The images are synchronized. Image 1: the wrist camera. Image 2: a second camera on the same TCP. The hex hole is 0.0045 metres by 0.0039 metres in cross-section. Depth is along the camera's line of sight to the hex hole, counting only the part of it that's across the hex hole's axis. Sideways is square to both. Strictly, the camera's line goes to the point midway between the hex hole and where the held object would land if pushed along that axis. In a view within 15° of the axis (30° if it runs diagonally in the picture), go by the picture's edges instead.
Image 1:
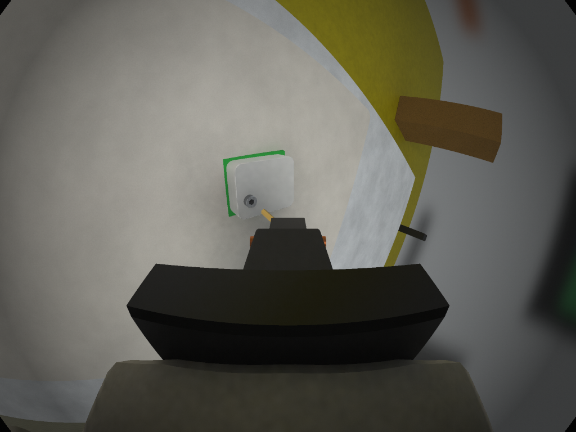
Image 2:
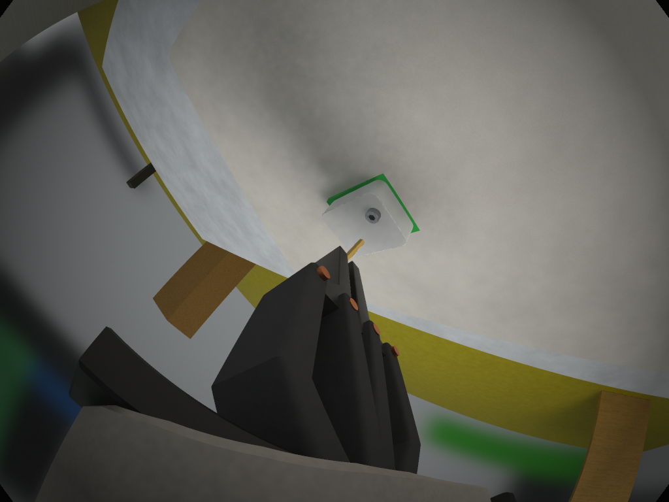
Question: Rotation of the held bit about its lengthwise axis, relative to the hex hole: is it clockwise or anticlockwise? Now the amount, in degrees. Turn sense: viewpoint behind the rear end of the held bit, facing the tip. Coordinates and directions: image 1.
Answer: Unclear from this view: probably between 11° clockwise and 35° anticlockwise. I'd look again from closer, or from another side.

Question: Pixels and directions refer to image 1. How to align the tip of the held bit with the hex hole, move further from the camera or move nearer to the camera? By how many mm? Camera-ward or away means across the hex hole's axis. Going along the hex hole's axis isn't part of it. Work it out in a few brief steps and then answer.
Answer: Image 1: tip at (263, 211), hex hole at (251, 202)
Image 2: tip at (361, 241), hex hole at (371, 218)
Let g be the gap along the axis, d the offset away from image 1's camera, and s the offset downward in image 1
s ≈ 0.9 mm
In image 1 it looks 9.6 mm out along the axis: 0.55 g + 0.84 d = 9.6
In image 2 it looks 2.7 mm across the axis (right is positive): -0.94 d - 0.33 s = 2.7
Solving: g = 22.3 mm, d = -3.2 mm
So: 3.2 mm further
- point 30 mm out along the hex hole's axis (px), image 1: (273, 216)
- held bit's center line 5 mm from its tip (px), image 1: (267, 214)
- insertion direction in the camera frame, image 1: [-0.59, -0.35, 0.73]
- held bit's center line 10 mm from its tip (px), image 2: (353, 251)
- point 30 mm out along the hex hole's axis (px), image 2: (351, 249)
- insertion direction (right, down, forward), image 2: [0.47, -0.67, 0.58]
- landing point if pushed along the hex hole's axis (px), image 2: (376, 218)
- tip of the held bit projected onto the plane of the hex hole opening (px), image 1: (248, 201)
